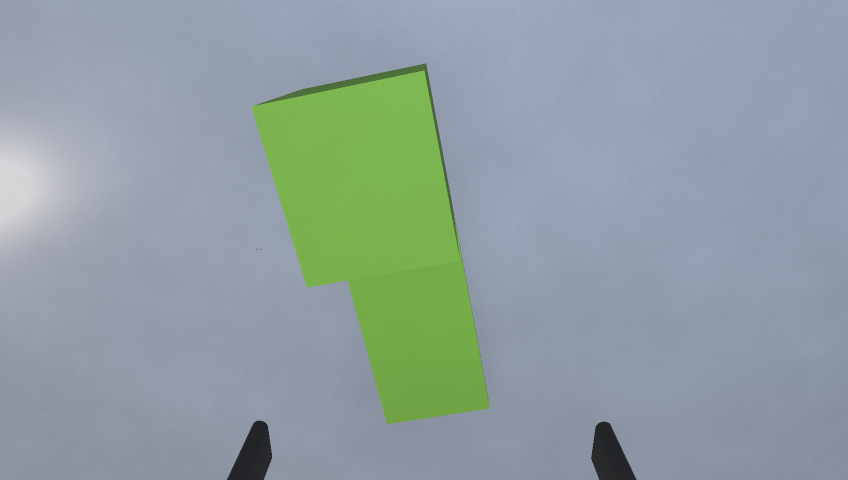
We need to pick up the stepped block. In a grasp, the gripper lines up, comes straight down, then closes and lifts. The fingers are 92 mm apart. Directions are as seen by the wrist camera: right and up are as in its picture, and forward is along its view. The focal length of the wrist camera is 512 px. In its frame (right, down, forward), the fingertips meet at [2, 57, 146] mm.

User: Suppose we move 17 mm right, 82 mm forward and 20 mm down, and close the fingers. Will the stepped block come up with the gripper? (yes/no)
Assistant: no

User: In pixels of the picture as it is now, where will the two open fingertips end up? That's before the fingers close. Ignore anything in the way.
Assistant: [364, 413] and [571, 414]

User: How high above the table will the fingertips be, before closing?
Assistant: 4 mm

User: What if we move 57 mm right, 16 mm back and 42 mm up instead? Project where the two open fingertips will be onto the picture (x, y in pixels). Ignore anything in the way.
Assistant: [473, 301] and [837, 301]

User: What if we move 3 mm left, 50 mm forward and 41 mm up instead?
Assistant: [302, 283] and [541, 283]

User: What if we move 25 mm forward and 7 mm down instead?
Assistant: [292, 432] and [568, 432]

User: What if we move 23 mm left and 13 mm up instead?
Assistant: [192, 393] and [513, 394]

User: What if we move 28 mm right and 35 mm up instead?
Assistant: [366, 318] and [689, 318]
